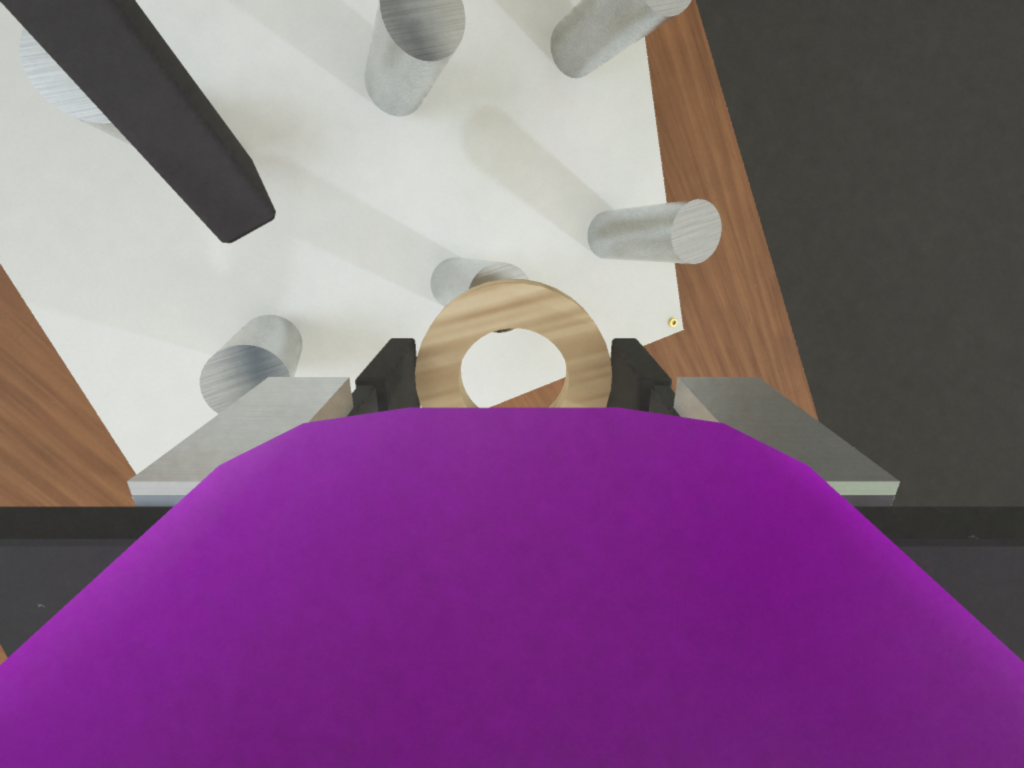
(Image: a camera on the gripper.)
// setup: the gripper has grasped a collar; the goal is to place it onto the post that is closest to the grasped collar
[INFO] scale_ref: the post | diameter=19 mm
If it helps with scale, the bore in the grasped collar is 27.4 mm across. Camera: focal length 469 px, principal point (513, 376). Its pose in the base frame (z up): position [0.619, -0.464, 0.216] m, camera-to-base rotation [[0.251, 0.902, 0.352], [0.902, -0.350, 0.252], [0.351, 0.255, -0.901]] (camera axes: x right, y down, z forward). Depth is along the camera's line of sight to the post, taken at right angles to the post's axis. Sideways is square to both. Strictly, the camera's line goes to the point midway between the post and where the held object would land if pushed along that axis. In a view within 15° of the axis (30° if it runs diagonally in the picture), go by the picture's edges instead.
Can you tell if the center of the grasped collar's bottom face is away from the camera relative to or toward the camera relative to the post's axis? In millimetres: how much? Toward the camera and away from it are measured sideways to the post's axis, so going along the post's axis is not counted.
8 mm away
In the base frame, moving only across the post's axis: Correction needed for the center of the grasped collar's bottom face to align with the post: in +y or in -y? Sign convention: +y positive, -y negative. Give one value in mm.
5
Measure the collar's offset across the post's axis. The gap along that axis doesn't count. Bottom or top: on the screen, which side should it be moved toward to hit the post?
top
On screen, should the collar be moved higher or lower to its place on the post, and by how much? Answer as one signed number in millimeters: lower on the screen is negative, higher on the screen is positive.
+16 mm
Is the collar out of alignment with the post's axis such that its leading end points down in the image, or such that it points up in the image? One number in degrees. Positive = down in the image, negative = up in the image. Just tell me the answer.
-14
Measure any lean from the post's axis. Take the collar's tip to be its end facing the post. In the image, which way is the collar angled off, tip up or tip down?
Tip up
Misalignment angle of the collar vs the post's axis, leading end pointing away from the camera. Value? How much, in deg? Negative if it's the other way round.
16
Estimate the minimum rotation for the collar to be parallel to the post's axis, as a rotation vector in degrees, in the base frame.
[-21, 0, 0]
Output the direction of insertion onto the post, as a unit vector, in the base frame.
[0.00, 0.00, -1.00]
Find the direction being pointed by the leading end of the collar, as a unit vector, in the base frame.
[0.00, 0.36, -0.93]
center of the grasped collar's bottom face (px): (513, 372)
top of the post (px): (501, 298)
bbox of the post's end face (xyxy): [467, 262, 533, 332]
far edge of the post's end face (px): (529, 313)
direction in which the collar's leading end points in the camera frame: [0.00, -0.36, 0.93]
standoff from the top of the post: 10 mm
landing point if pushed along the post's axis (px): (500, 363)
